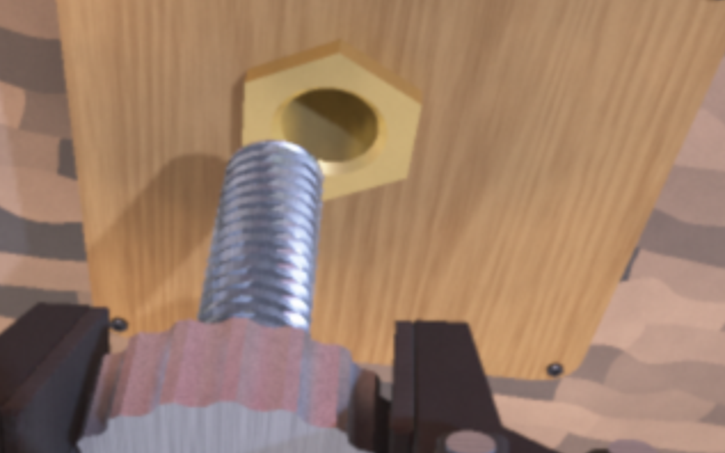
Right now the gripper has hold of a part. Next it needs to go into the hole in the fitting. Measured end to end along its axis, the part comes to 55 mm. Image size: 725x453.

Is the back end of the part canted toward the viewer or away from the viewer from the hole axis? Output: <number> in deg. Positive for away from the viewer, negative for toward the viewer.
0
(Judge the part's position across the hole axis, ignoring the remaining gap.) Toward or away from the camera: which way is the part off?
Toward the camera
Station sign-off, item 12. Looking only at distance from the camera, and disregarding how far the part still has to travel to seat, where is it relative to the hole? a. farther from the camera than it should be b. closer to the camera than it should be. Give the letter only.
b
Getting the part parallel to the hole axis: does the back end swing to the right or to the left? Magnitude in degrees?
left, 1 degree
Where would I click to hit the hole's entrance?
(329, 132)
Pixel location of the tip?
(275, 174)
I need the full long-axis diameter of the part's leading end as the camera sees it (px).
91 px
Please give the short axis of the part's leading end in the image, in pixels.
65 px
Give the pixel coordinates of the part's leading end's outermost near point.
(278, 140)
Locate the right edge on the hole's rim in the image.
(378, 139)
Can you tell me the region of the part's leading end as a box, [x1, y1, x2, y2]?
[229, 140, 320, 205]
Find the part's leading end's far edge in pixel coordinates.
(271, 205)
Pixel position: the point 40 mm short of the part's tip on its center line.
(246, 384)
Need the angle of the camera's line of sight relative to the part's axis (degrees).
44 degrees
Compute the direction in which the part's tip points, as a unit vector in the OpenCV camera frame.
[0.01, -0.70, 0.71]
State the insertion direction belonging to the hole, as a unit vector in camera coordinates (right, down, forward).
[0.02, -0.70, 0.71]
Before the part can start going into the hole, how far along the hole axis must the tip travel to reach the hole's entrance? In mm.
17 mm
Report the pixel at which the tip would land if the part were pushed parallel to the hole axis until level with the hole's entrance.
(285, 107)
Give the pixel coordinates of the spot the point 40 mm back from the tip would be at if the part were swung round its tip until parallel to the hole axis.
(241, 384)
